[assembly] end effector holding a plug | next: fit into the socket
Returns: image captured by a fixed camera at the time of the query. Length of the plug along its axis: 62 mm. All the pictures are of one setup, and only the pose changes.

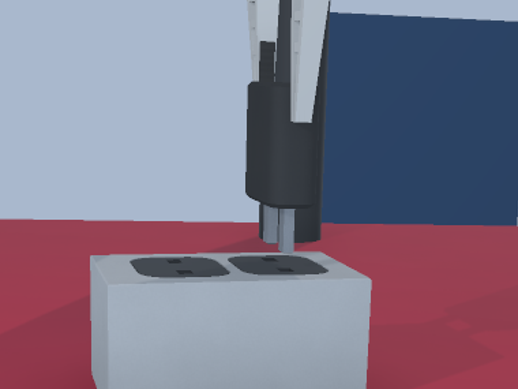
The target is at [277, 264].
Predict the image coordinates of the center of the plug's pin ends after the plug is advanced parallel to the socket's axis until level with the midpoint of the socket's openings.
[277, 264]

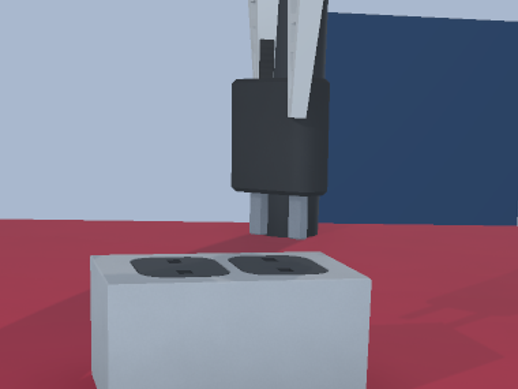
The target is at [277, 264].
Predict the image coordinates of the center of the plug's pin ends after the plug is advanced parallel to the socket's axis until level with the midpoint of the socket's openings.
[277, 256]

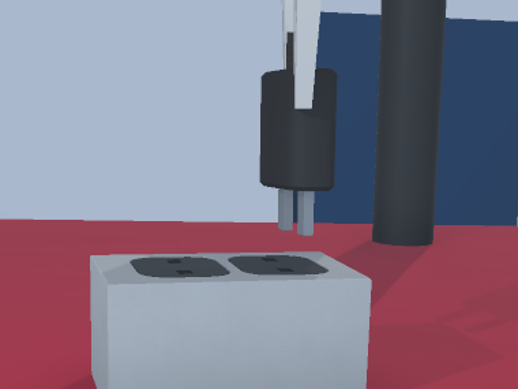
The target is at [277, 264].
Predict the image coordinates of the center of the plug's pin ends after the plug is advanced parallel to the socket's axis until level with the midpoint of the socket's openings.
[293, 261]

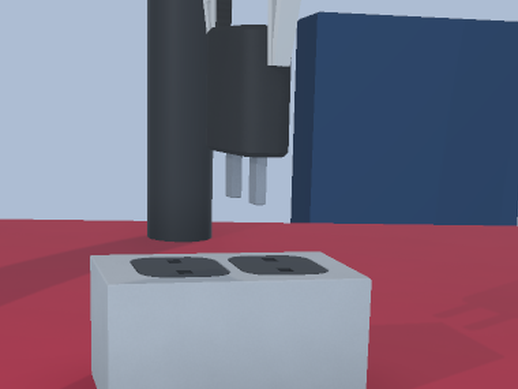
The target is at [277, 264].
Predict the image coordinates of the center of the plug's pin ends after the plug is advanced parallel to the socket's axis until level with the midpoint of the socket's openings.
[243, 268]
